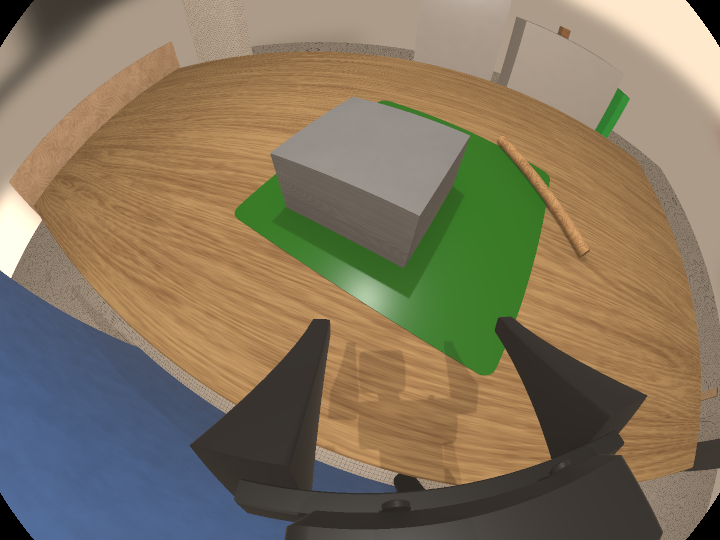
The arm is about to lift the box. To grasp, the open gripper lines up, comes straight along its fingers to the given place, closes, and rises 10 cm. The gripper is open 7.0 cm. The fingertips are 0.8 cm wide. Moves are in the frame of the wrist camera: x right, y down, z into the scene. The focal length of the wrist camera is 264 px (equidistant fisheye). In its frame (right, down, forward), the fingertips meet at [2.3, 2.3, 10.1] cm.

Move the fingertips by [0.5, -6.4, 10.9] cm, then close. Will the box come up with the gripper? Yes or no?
No
